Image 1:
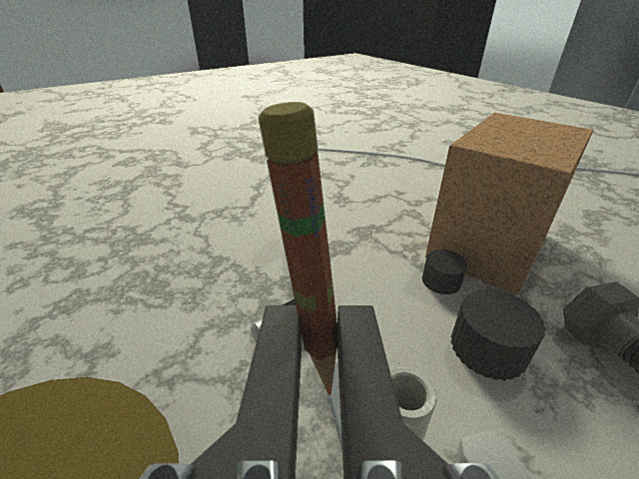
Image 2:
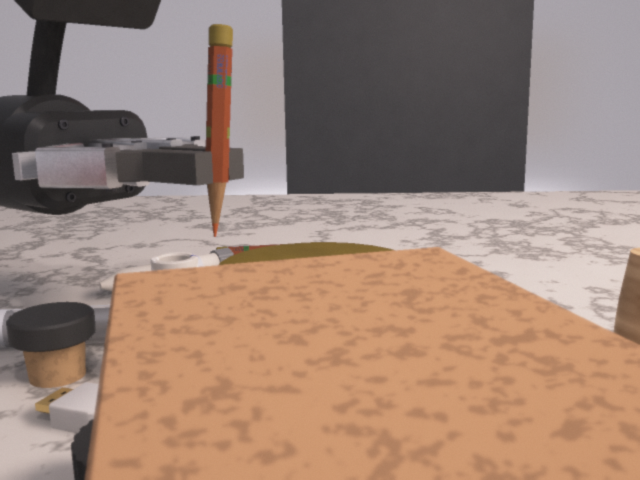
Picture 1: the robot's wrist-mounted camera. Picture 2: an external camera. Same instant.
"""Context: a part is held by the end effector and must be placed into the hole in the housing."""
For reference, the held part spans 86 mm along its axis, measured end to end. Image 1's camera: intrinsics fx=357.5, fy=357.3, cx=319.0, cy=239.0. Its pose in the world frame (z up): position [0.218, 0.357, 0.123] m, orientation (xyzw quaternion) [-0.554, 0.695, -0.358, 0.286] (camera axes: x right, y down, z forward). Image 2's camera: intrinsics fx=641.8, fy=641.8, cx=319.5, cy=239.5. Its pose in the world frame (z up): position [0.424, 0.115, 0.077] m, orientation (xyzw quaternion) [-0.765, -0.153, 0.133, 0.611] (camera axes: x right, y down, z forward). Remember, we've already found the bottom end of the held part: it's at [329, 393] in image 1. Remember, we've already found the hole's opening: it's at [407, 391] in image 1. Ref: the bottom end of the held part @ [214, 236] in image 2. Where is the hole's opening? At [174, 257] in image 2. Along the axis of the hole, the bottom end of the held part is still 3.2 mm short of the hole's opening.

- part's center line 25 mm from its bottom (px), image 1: [321, 340]
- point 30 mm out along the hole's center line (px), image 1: [423, 328]
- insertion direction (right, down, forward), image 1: [0.00, 0.81, 0.58]
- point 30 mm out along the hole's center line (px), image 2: [168, 180]
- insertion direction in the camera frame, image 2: [0.02, 0.98, 0.22]
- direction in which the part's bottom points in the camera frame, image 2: [-0.05, 0.99, 0.14]
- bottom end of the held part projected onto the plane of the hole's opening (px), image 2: [215, 244]
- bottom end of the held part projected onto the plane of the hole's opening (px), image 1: [329, 399]
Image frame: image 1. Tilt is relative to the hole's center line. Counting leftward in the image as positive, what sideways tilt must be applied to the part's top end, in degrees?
-6.0°
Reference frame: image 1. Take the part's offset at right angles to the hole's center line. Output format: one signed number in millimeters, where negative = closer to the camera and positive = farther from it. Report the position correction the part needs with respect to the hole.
8.8
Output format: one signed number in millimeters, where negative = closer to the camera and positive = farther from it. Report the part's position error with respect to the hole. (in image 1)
-8.8
